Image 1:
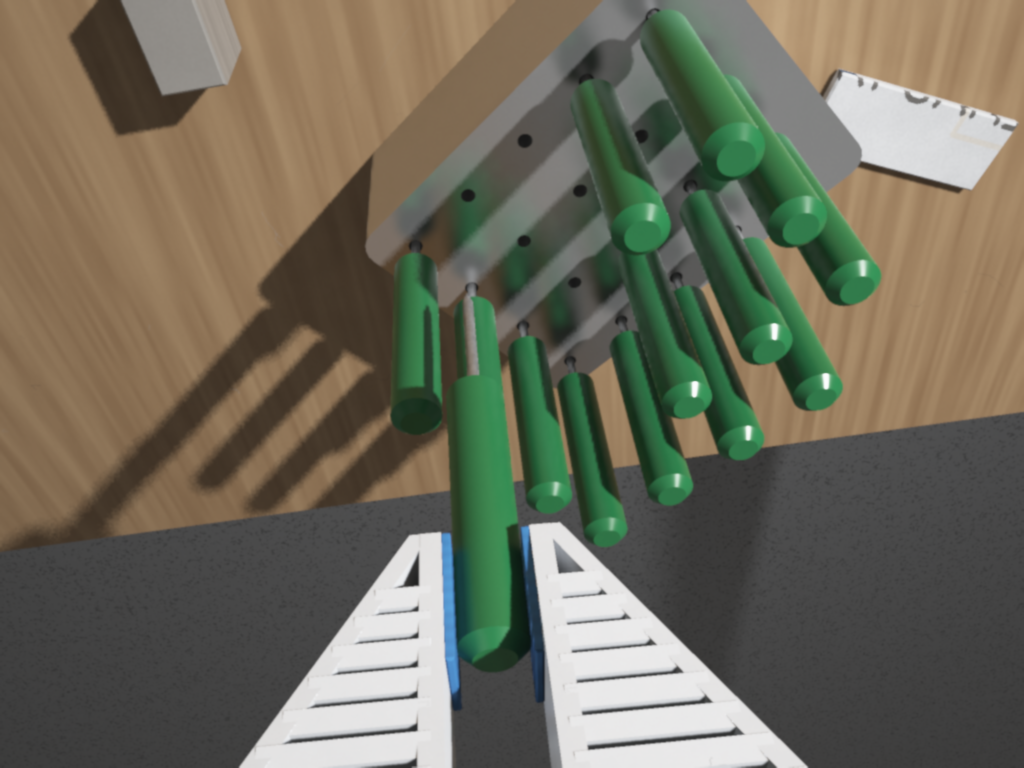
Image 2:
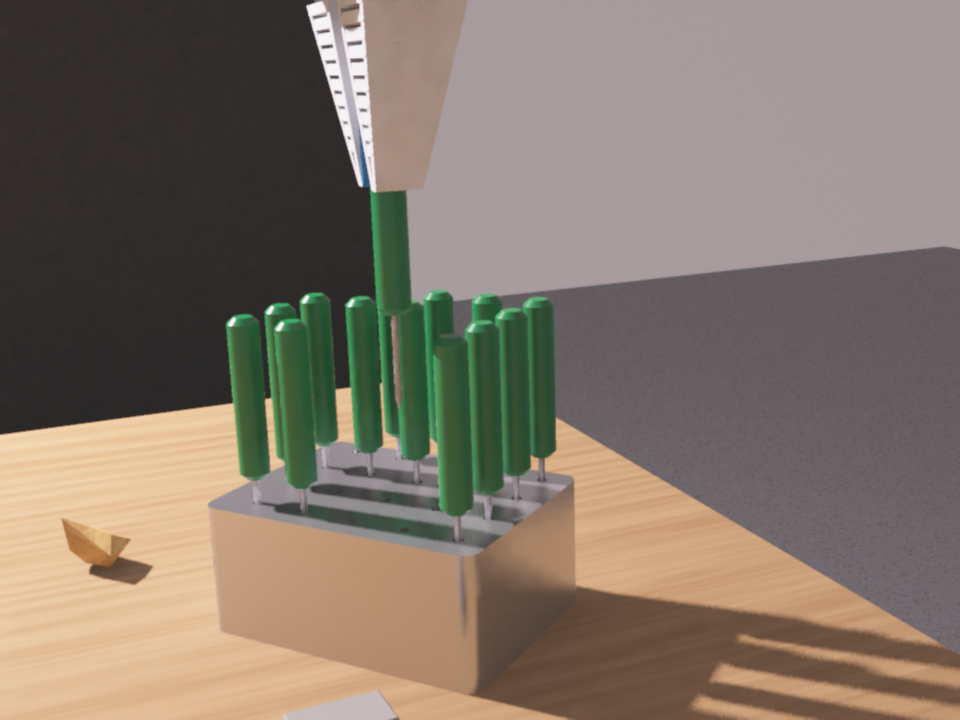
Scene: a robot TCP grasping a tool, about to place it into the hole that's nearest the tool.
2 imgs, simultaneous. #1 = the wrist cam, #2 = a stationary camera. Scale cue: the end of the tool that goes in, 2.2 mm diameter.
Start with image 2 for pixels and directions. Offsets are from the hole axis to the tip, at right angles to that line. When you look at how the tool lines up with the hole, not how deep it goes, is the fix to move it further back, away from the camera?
Yes

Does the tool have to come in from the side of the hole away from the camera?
No
